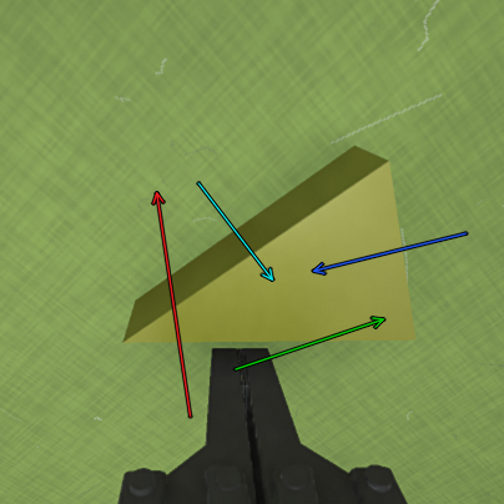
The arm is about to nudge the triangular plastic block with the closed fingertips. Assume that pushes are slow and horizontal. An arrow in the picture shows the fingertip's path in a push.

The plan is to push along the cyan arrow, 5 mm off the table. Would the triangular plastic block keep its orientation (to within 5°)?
No

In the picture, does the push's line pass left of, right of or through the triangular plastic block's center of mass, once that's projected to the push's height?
Left of it

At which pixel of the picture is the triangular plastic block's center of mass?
[295, 269]

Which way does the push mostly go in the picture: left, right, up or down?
down

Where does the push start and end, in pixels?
From [198, 183] to [272, 279]
